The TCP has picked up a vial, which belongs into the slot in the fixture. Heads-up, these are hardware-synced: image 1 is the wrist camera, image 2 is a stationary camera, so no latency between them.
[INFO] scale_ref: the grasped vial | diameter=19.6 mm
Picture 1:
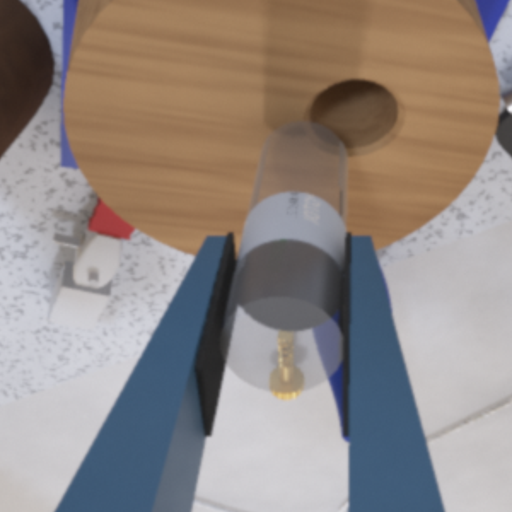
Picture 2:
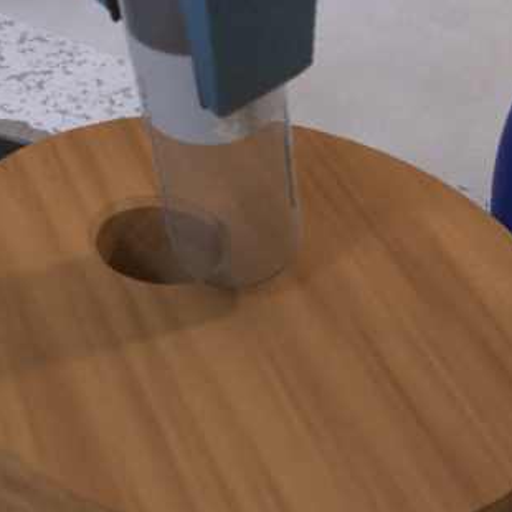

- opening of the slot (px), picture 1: (354, 119)
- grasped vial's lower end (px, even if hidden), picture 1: (304, 160)
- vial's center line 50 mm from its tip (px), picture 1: (289, 288)
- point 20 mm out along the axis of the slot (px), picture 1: (364, 184)
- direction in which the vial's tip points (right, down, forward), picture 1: [0.00, -0.57, 0.82]
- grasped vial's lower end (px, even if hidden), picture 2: (236, 237)
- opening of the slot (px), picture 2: (159, 237)
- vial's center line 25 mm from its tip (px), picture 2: (218, 128)
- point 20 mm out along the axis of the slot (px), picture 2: (169, 132)
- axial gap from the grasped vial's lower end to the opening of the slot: 6.4 mm
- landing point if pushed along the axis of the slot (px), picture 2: (231, 271)
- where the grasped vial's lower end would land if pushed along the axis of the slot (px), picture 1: (302, 140)

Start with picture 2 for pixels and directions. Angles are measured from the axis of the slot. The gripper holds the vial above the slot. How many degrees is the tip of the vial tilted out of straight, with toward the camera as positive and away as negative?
-16°

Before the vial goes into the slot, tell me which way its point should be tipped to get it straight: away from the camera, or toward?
Toward

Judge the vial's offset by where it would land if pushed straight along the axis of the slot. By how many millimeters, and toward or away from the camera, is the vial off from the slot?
5.9 mm toward the camera.

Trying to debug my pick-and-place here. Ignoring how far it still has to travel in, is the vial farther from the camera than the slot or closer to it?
Closer

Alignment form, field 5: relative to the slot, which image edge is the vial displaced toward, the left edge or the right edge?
Right edge

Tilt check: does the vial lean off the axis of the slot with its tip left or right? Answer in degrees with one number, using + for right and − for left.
10

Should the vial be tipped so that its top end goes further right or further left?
right
